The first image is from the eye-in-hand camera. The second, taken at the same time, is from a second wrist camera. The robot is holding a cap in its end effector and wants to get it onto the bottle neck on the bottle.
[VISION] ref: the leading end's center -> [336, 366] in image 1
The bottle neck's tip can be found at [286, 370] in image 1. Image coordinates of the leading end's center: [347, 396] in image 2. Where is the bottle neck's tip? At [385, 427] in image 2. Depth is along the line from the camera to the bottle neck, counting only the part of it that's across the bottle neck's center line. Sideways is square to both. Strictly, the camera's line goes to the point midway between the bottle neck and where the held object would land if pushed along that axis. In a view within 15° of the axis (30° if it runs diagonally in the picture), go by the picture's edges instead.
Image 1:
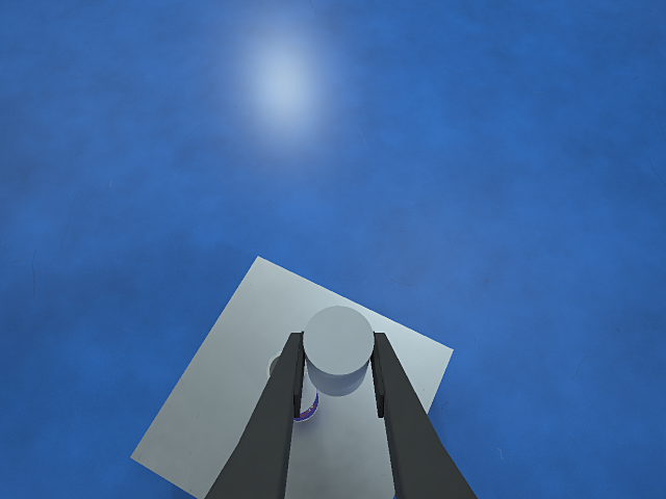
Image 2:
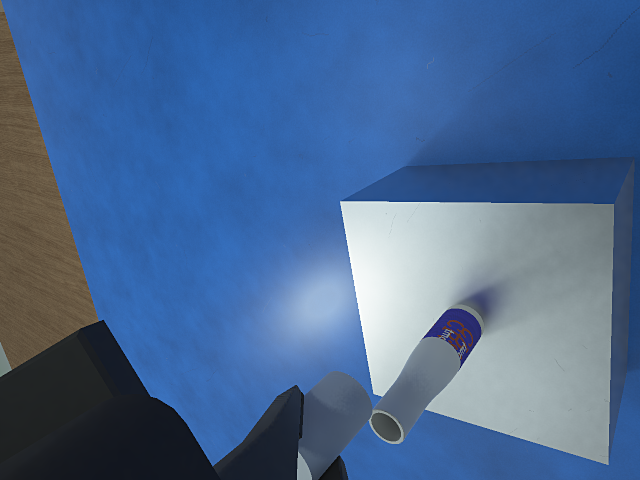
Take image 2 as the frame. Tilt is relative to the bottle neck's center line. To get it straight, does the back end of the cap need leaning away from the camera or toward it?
Toward the camera
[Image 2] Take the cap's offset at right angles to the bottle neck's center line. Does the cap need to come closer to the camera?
No.
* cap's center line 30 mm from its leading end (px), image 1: [338, 341]
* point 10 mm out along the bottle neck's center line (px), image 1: [283, 364]
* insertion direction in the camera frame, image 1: [0.00, 0.43, 0.90]
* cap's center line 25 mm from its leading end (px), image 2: [300, 446]
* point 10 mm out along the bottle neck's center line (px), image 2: [371, 446]
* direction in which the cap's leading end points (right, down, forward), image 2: [0.61, -0.37, 0.70]
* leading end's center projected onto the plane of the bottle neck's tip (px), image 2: [359, 383]
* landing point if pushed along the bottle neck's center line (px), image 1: [336, 371]
